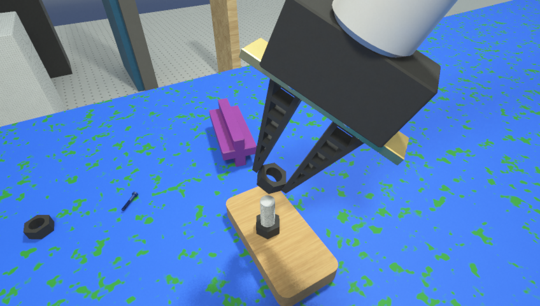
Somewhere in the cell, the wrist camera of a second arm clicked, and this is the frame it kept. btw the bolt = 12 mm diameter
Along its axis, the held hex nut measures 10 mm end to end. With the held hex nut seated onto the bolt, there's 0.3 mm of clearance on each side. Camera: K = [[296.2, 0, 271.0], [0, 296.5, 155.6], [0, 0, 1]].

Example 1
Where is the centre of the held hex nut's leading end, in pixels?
(269, 181)
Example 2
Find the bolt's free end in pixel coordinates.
(267, 200)
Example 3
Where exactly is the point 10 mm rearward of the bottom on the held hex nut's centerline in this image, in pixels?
(274, 174)
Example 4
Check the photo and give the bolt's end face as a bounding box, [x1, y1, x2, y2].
[260, 195, 274, 206]
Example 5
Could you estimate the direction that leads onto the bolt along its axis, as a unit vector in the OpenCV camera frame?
[0.00, 0.76, 0.65]
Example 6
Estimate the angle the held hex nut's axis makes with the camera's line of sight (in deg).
40
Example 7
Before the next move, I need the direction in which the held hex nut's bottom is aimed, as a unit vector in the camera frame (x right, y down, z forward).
[-0.37, 0.60, 0.71]
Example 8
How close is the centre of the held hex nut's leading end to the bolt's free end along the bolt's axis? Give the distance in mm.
15.6 mm
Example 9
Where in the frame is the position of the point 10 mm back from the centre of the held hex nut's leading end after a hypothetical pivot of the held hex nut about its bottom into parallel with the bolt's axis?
(268, 172)
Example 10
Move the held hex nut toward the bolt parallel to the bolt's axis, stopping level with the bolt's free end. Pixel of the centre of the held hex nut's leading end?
(269, 196)
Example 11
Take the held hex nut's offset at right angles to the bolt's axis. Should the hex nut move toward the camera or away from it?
toward
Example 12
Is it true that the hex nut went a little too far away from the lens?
Yes
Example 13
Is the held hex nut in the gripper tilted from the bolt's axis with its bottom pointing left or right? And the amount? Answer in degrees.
21 deg left
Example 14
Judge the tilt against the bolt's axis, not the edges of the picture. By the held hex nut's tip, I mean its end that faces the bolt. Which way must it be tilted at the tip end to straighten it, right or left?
right
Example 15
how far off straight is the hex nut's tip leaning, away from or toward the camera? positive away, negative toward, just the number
+10°
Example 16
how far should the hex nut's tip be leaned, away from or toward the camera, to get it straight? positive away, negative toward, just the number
-10°
